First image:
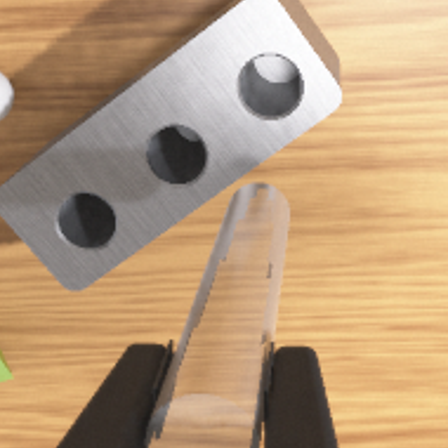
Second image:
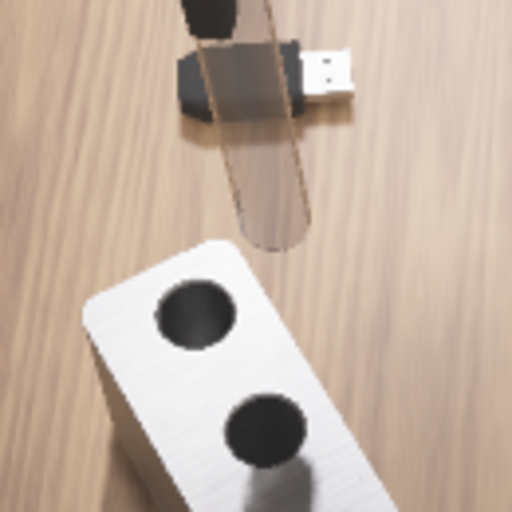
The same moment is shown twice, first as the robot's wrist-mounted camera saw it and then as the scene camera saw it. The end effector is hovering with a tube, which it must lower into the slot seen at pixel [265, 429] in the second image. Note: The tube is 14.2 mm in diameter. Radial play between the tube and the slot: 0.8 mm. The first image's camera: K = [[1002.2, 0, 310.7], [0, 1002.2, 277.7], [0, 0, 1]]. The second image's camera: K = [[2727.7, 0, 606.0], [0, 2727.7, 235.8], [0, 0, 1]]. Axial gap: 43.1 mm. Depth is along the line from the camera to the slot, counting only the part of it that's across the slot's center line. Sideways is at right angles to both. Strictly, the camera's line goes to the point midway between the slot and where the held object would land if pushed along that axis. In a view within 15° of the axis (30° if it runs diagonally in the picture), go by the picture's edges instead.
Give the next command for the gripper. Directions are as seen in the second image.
Swing the tube's rear end 2° right, pivoting on its tip. Shift the tube 8.5 mm left and 23.5 mm closer to the camera. Then guide it straight in.
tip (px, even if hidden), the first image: [259, 212]
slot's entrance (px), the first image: [175, 156]
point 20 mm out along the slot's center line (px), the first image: [164, 176]
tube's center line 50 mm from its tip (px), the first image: [241, 286]
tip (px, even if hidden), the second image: [275, 222]
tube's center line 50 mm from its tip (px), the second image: [246, 84]
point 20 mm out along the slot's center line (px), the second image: [258, 386]
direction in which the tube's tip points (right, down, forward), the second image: [0.00, 0.50, 0.87]
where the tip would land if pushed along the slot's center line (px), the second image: [290, 324]
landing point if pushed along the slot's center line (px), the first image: [269, 162]
